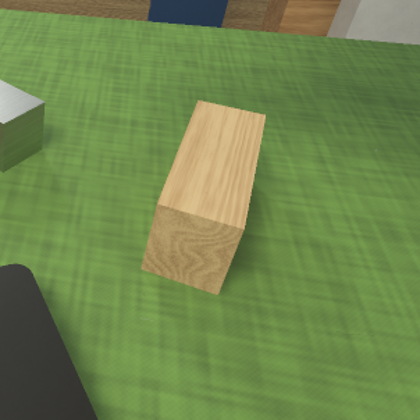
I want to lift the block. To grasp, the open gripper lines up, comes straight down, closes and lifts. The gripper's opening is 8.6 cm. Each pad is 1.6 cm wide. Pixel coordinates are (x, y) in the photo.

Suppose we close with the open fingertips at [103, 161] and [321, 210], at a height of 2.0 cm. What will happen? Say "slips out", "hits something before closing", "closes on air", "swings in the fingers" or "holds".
holds
